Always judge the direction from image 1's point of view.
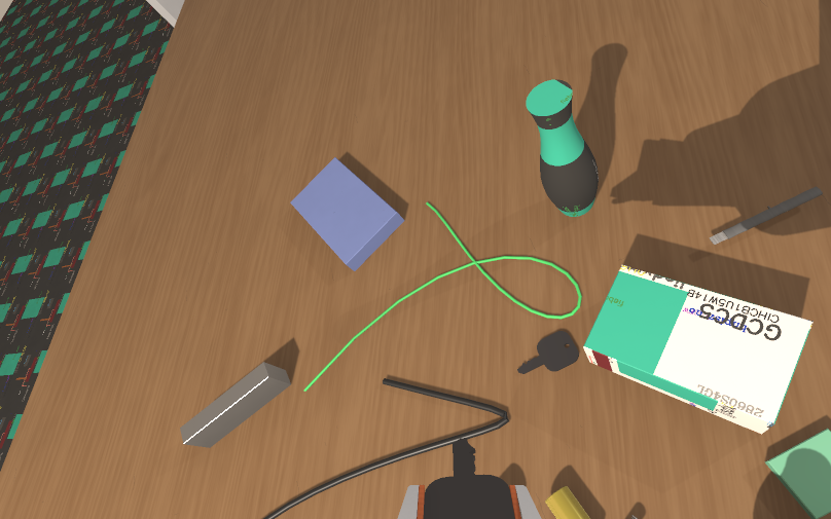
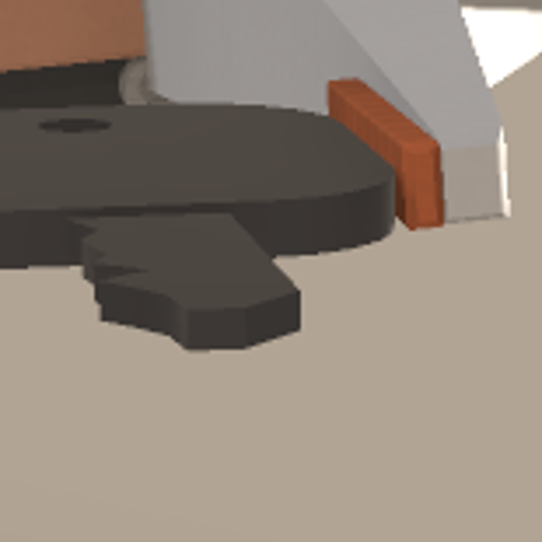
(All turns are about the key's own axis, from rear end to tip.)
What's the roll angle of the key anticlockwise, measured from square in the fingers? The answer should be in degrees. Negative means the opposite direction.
+4
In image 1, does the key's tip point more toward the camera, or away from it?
away
